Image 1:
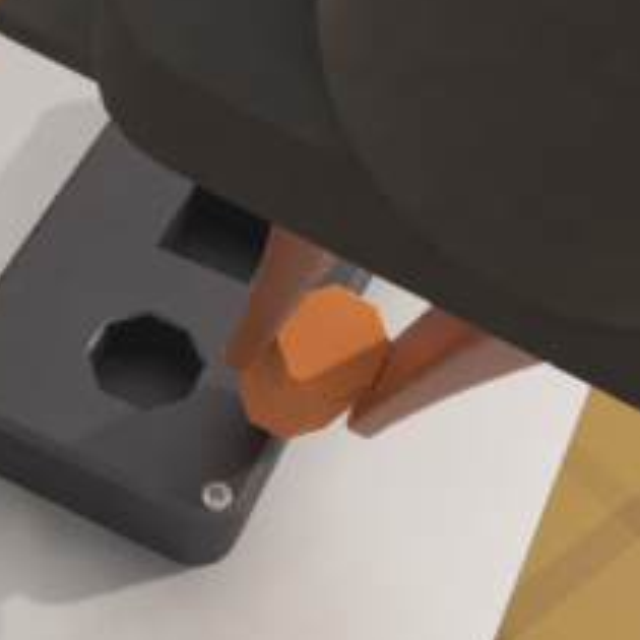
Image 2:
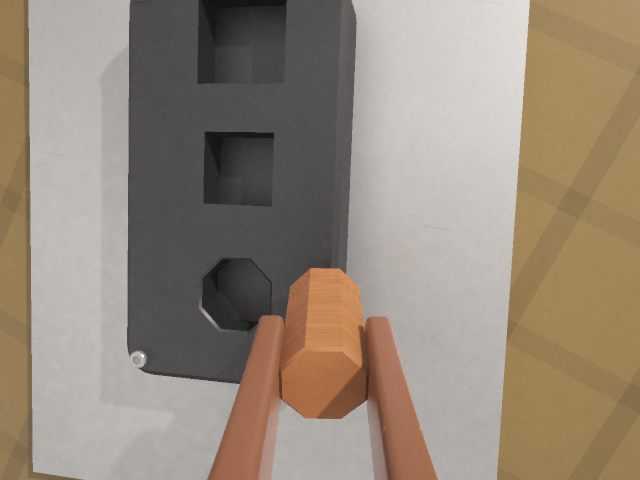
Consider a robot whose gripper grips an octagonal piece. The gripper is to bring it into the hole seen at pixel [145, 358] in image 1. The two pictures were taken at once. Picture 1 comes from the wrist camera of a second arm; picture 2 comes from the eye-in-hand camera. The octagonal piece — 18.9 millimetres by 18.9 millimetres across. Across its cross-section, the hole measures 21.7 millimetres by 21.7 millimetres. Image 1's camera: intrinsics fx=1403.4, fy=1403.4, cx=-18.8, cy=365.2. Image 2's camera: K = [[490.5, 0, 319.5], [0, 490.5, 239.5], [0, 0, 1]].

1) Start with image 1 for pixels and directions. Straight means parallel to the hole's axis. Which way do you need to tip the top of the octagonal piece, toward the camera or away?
away
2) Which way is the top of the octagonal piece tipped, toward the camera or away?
toward
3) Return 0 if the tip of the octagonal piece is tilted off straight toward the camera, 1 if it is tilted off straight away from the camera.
1
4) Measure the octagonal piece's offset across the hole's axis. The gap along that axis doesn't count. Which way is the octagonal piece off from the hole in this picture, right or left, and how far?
Right, 28.6 mm
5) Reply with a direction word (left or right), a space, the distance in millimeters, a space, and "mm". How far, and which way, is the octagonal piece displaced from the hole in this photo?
right 28.6 mm
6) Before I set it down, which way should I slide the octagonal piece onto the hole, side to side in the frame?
Left
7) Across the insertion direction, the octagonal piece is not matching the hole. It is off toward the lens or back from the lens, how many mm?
Toward the lens, 3.9 mm.
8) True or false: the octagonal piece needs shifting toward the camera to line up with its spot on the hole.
False
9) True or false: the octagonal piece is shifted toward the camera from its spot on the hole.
True
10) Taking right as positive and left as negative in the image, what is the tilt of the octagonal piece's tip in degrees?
-6°
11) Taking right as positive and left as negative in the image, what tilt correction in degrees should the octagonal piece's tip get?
6°
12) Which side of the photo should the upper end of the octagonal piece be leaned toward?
The left.
